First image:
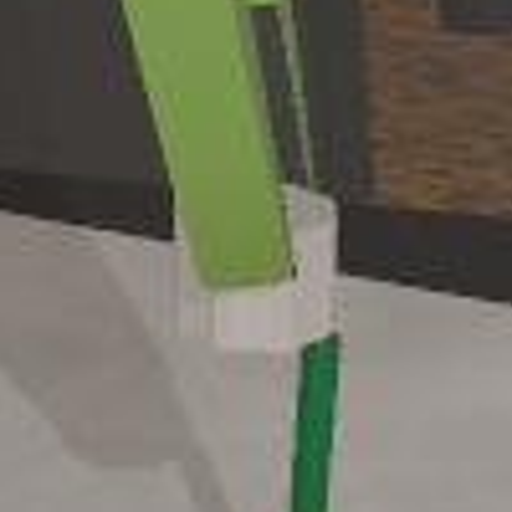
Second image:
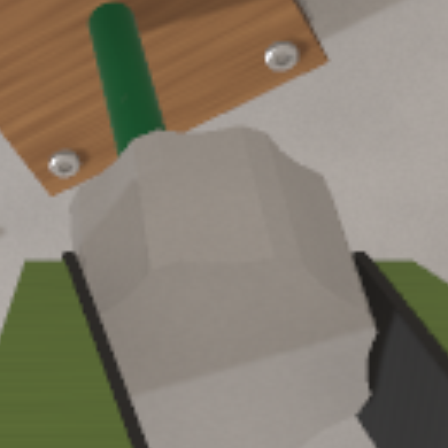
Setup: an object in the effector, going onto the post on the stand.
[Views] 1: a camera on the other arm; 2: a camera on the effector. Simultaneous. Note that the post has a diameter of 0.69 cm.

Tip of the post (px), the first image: [321, 335]
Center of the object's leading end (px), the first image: [254, 322]
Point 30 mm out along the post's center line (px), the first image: [334, 168]
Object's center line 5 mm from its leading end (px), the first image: [254, 295]
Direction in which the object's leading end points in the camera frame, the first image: [-0.09, 0.88, 0.48]
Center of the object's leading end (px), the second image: [197, 228]
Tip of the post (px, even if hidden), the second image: [182, 300]
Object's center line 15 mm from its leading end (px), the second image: [215, 323]
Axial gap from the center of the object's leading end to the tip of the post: 1.2 mm
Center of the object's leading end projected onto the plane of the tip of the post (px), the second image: [195, 221]
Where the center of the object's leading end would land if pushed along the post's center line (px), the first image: [253, 328]
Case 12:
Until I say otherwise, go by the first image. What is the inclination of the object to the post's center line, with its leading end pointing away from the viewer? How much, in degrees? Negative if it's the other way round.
4
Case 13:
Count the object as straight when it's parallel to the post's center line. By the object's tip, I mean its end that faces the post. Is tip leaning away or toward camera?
away
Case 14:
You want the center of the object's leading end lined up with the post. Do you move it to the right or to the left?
Right
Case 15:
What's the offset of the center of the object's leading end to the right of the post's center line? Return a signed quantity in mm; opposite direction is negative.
-11.9
